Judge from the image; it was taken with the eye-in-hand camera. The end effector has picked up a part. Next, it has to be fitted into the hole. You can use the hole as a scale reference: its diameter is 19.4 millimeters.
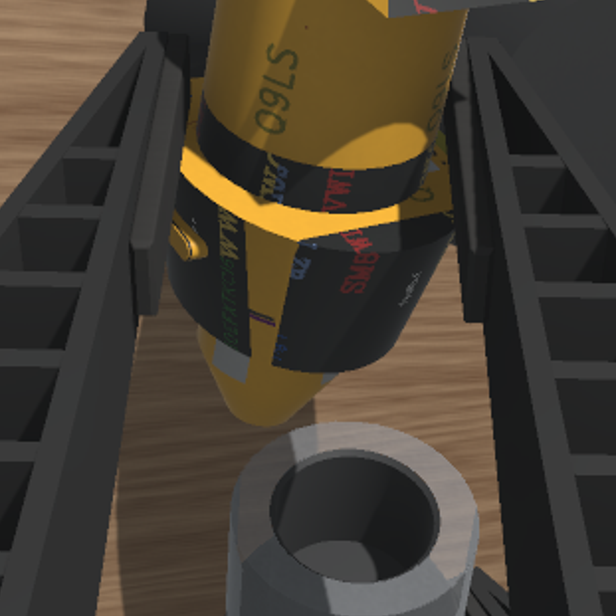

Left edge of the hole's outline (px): (275, 505)
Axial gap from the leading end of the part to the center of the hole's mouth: 17.8 mm
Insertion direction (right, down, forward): [-0.05, 0.80, 0.60]
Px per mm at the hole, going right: 8.3
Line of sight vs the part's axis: 50°
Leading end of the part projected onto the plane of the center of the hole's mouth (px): (253, 506)
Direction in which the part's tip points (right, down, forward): [-0.16, 0.84, 0.52]
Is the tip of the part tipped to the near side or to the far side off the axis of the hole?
Near side
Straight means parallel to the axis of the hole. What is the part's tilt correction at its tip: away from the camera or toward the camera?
The tip needs 5° away from the camera.
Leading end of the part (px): (260, 402)
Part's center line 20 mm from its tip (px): (288, 262)
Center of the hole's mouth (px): (355, 513)
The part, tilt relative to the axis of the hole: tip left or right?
Left
